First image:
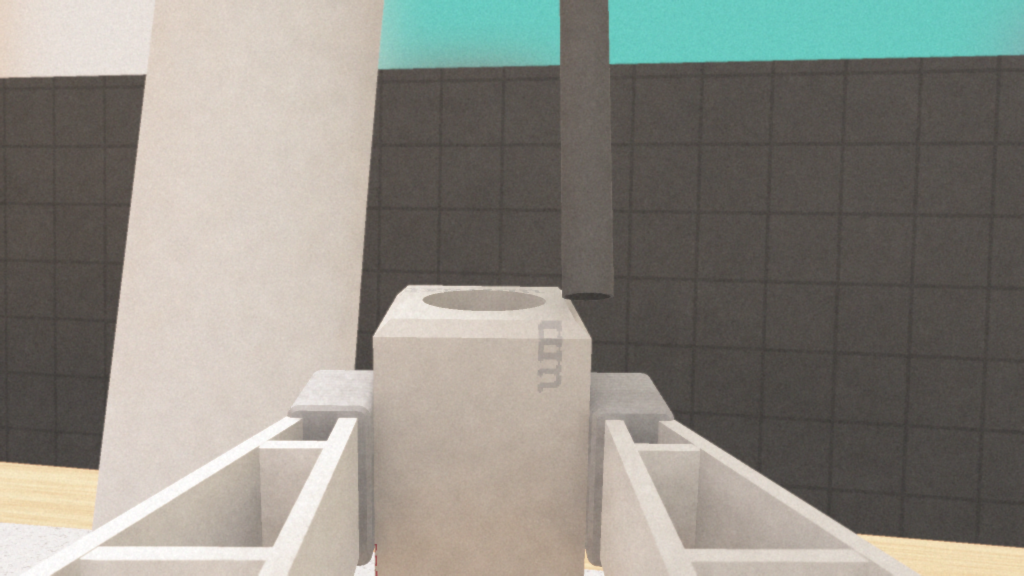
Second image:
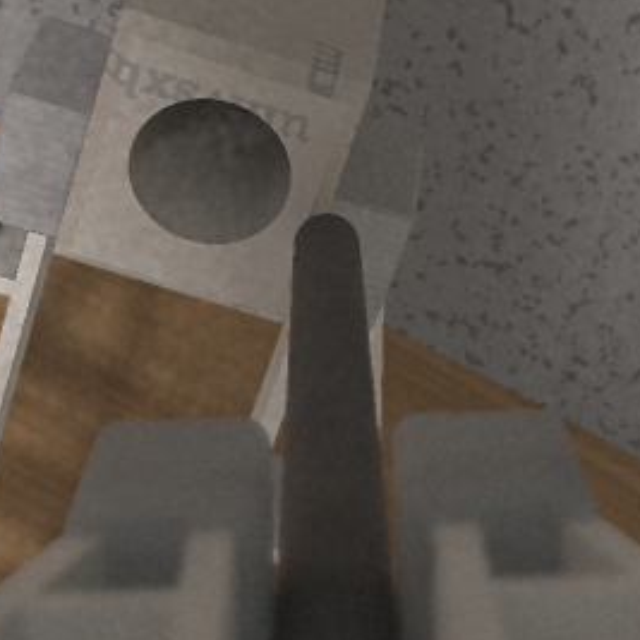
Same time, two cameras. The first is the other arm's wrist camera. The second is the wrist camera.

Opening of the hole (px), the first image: (484, 299)
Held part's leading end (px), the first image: (587, 296)
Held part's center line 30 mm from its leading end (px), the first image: (584, 70)
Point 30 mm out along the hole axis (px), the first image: (487, 60)
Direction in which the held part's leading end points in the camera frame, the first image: [0.00, 0.99, -0.17]
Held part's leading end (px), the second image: (326, 246)
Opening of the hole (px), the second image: (209, 172)
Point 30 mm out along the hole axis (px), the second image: (162, 335)
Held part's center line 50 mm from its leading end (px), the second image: (330, 378)
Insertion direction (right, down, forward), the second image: [0.05, -0.49, 0.87]
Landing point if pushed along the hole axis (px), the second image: (327, 240)
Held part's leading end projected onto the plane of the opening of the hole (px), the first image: (587, 305)

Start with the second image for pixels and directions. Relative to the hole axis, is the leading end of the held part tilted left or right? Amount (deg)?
Left, 1°

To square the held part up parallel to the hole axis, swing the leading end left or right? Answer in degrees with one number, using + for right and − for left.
1

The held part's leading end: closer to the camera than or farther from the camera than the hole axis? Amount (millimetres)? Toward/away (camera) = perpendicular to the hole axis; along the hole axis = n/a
Farther, 4 mm

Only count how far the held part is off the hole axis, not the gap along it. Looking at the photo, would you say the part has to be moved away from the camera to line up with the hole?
No

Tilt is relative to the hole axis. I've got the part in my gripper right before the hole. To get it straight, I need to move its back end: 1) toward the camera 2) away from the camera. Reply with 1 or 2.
2
